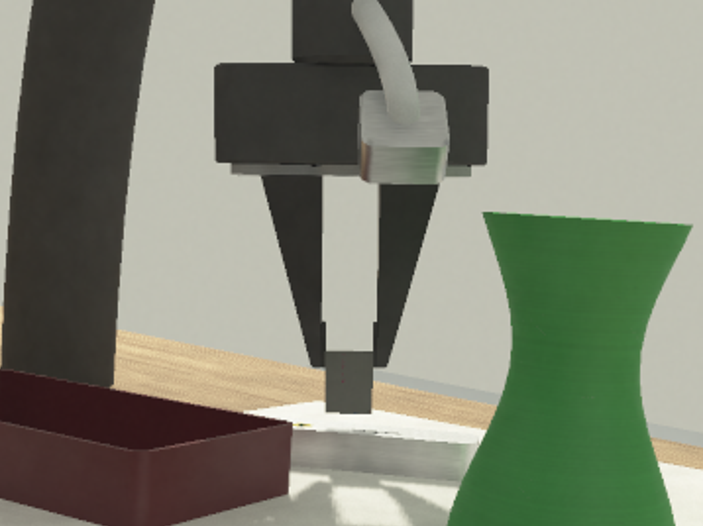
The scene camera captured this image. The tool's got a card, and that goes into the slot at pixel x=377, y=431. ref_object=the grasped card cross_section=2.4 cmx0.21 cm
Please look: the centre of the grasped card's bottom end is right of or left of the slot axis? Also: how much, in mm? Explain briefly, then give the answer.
Bottom at (348, 413), slot at (377, 431)
Gap along the axis ≈ 7.7 mm
Pushed straight in, it lands at (347, 428)
Its miss has a component of 29.6 px left
Scale that way ≈ 1.97 px/mm
Offset = 29.6 / 1.97 = 15.0 mm
=> Left, 15.0 mm
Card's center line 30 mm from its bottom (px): (349, 354)
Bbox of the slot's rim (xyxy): [351, 429, 402, 434]
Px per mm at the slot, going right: 2.0
